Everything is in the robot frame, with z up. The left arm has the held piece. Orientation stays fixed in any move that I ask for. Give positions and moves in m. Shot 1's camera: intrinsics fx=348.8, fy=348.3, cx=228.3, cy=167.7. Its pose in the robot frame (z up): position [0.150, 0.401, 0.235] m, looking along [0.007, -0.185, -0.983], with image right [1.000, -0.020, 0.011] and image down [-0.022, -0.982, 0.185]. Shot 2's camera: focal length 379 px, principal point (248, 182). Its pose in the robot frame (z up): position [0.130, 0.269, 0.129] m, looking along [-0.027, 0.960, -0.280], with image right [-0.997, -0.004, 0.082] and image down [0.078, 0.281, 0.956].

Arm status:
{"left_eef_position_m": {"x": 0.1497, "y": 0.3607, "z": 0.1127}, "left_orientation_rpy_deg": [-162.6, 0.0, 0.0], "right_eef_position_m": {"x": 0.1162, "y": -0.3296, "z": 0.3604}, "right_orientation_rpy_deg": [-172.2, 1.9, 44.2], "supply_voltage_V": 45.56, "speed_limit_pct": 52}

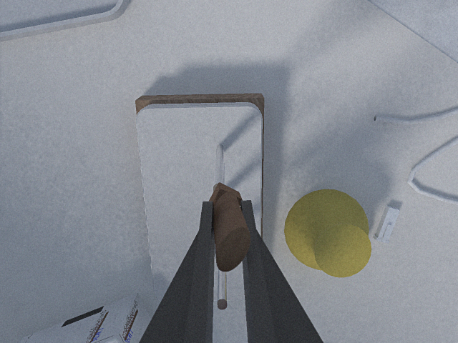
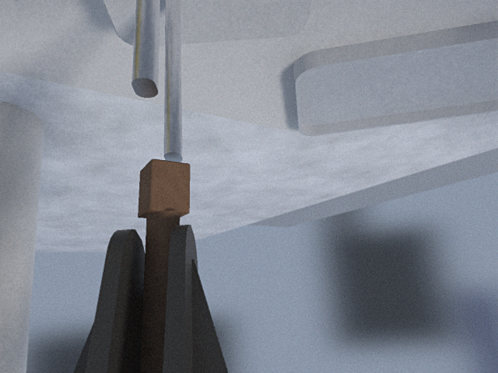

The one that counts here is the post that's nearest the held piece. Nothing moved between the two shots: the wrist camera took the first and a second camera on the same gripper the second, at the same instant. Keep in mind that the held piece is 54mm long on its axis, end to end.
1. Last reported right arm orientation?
[-172.2, 1.9, 44.2]
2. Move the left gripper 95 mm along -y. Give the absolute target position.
{"x": 0.1497, "y": 0.2657, "z": 0.1127}
